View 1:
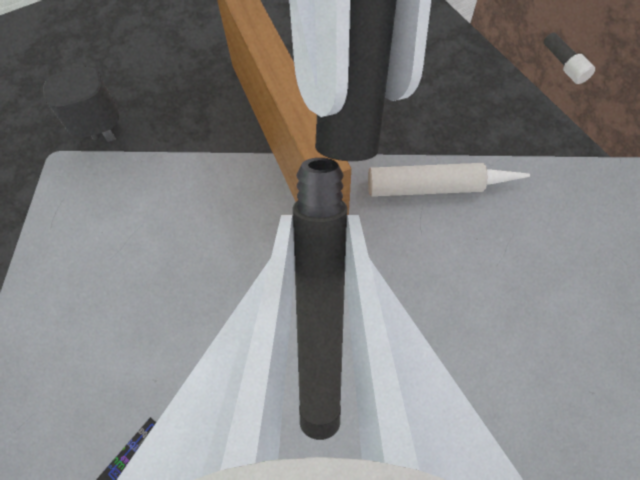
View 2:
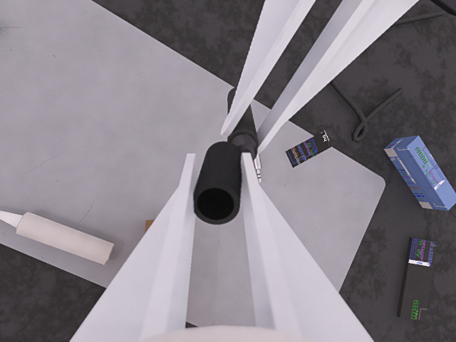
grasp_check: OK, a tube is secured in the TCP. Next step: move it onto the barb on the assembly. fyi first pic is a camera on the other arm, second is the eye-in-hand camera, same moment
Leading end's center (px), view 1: (346, 149)
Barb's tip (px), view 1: (320, 165)
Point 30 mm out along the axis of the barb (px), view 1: (320, 56)
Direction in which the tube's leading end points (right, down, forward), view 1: [-0.05, 0.85, 0.52]
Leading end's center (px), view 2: (224, 158)
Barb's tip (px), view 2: (243, 154)
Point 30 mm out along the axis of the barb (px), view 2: (246, 182)
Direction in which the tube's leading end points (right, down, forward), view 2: [0.07, -0.43, 0.90]
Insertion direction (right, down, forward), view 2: [0.00, -0.43, 0.90]
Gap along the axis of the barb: 2.2 mm
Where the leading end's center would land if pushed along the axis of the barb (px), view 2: (224, 157)
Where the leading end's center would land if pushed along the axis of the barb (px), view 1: (346, 156)
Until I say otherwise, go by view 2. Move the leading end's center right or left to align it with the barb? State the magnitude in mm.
9.7 mm right
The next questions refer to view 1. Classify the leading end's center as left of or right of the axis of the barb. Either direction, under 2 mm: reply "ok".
Right
